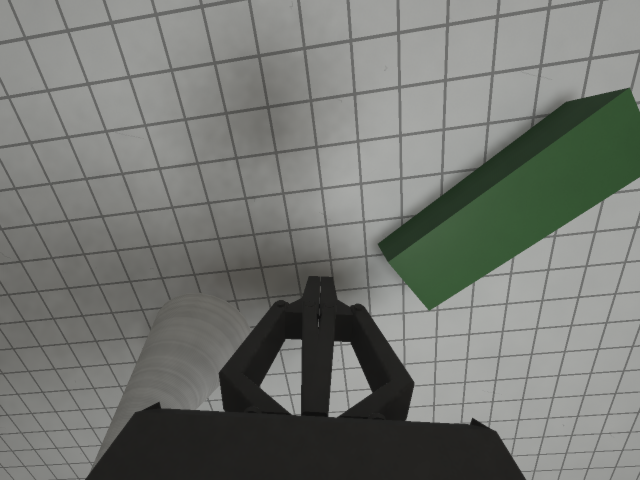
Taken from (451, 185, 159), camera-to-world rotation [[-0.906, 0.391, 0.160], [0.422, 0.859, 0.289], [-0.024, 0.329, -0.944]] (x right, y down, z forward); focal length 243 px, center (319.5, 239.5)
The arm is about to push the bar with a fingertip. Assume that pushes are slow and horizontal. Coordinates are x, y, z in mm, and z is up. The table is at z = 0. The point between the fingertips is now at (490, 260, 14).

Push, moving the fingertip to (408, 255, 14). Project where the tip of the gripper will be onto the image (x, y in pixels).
(437, 233)

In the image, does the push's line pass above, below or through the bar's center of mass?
Through it

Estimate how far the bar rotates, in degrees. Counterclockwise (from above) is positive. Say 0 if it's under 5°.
0
